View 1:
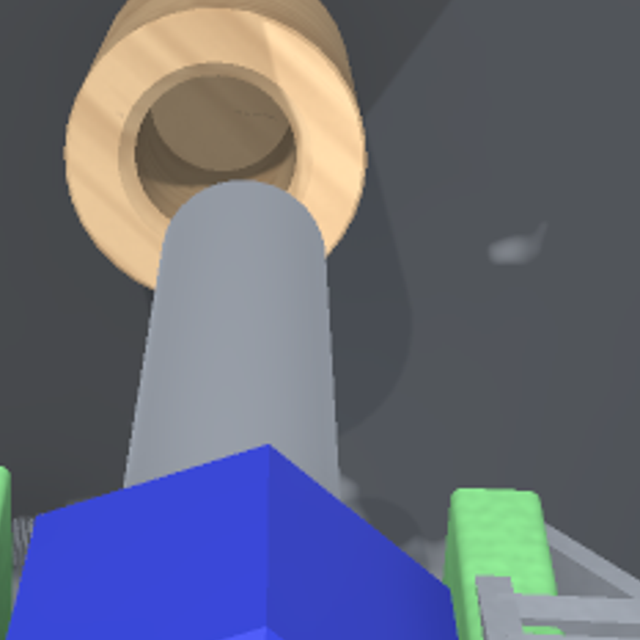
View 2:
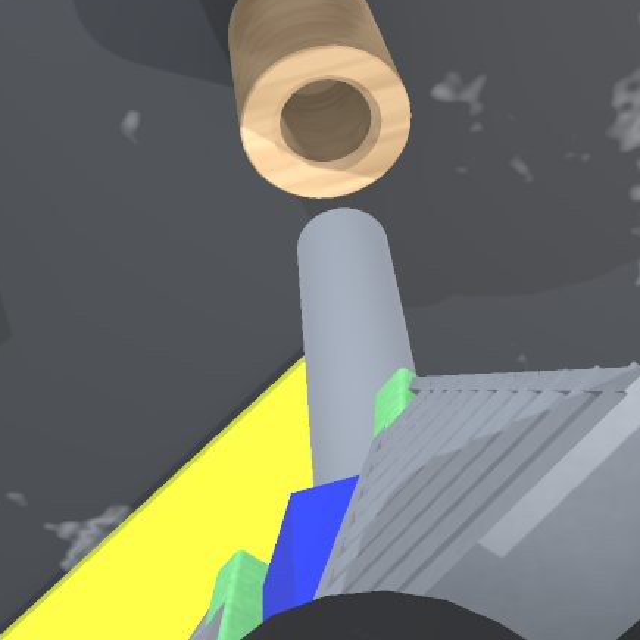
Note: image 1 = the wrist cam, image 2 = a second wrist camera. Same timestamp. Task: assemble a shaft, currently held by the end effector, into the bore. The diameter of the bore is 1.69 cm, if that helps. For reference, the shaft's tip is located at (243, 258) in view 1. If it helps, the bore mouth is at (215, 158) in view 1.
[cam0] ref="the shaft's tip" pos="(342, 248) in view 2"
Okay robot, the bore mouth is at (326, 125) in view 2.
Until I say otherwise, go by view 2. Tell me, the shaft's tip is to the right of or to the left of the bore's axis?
Left
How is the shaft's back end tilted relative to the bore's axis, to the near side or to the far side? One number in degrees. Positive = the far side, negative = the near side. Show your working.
If it were straight, the shaft would be seen about 35° from end-on
It's seen about 31° from end-on
Its back end leans 35 - 31 = 4° to the near side, so its tip points to the far side
Answer: -4
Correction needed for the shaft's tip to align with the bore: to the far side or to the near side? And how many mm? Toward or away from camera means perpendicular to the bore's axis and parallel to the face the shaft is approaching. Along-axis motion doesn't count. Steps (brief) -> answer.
View 2: tip at (342, 248), bore at (326, 125)
View 1: tip at (243, 258), bore at (215, 158)
Let g be the gap along the axis, d the offset away from view 2's camera, and s the offset to the right in view 2
s ≈ -2.8 mm
In view 2 it looks 18.8 mm out along the axis: 0.48 g + 0.88 d + 0.01 s = 18.8
In view 1 it looks 8.2 mm out along the axis: 0.23 g - 0.78 d - 0.59 s = 8.2
Solving: g = 35.5 mm, d = 2.1 mm
Answer: Near side, 2.1 mm
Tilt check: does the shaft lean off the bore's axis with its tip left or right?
Right
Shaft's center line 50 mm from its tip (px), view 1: (229, 551)
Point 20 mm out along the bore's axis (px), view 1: (209, 206)
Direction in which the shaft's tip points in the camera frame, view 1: [0.04, -0.26, 0.97]
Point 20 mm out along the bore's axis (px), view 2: (342, 181)
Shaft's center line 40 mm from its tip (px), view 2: (366, 415)
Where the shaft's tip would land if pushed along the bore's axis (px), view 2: (314, 138)
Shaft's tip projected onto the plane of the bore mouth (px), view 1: (247, 163)
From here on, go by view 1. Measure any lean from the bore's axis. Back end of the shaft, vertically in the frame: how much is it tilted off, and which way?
5°, down
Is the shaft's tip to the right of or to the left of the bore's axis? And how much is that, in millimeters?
Right, 3.4 mm
